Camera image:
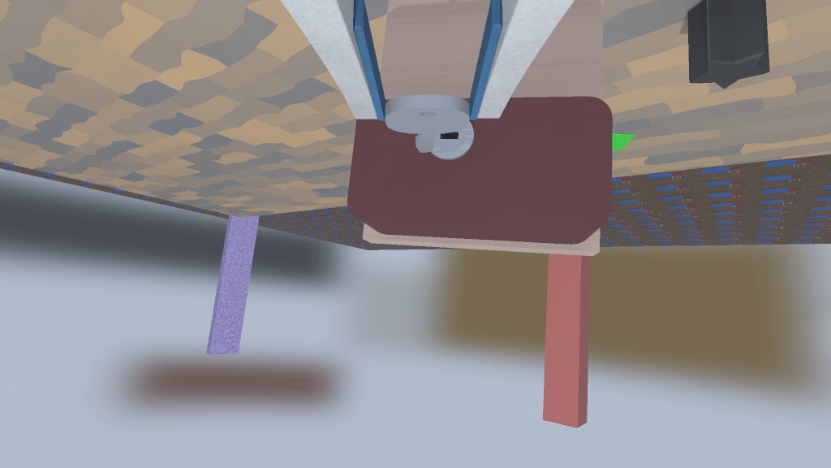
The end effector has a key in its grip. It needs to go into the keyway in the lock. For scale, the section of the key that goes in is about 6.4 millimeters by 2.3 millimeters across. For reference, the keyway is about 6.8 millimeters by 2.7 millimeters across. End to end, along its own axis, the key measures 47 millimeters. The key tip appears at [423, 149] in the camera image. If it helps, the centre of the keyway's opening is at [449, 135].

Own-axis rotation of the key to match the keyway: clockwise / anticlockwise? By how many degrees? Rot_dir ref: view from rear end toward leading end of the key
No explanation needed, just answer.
4° clockwise

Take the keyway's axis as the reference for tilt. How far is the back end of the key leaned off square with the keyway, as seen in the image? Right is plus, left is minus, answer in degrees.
8°

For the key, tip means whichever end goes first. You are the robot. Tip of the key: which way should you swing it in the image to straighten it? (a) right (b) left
a

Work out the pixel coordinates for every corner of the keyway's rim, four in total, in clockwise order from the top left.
[440, 131], [458, 131], [458, 138], [440, 138]

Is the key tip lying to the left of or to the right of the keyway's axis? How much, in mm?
10.4 mm left

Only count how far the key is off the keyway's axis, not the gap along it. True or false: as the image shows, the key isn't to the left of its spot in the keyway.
False

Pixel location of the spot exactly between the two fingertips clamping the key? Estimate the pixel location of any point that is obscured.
[427, 109]

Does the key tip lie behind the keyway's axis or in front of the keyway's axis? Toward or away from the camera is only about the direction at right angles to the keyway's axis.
In front

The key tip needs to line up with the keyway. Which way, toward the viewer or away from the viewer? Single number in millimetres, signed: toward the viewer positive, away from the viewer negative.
-5.5

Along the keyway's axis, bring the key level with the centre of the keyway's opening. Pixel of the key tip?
[428, 158]

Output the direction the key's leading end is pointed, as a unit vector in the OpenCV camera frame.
[0.00, 0.04, 1.00]

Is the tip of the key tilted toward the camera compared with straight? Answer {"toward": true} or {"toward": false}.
{"toward": false}

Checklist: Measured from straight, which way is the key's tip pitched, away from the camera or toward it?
The tip is pitched 12° away from the camera.

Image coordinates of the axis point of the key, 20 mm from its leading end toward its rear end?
[425, 133]
